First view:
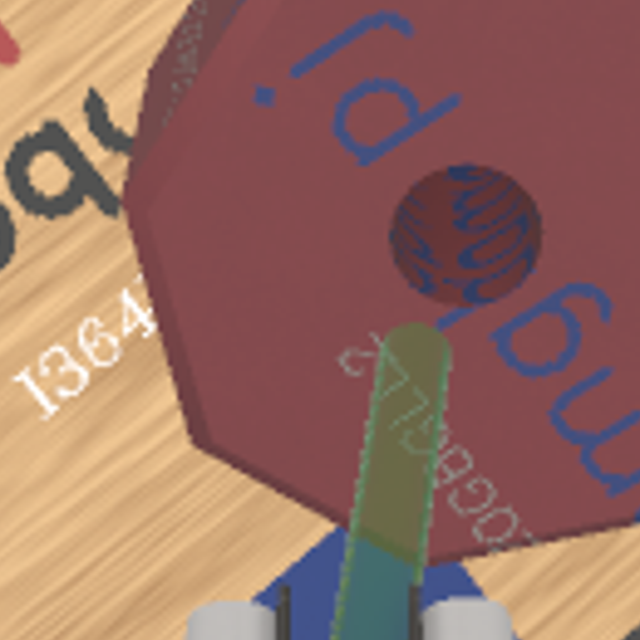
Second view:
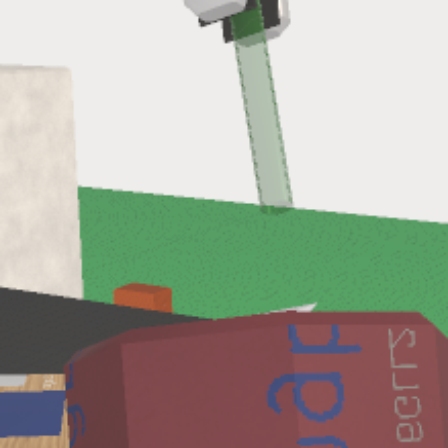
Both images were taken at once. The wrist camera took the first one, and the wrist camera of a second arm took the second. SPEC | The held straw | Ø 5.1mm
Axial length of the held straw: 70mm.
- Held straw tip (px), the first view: (415, 353)
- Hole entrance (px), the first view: (466, 236)
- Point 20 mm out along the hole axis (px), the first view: (479, 338)
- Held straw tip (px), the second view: (277, 207)
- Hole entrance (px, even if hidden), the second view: (280, 337)
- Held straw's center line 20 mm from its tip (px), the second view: (257, 87)
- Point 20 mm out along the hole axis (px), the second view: (269, 203)
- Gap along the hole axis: 2.0 cm
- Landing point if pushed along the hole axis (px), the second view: (287, 340)
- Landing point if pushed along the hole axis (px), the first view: (408, 248)

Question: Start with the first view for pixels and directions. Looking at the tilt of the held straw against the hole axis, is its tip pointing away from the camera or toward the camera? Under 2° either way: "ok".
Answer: Toward

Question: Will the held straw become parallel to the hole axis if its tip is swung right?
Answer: No

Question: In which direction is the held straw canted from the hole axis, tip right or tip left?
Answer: Right

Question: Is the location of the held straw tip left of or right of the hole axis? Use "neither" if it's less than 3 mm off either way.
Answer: Left

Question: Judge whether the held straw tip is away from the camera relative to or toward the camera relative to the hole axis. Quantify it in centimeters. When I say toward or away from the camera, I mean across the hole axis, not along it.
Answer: Away, 0.1 cm
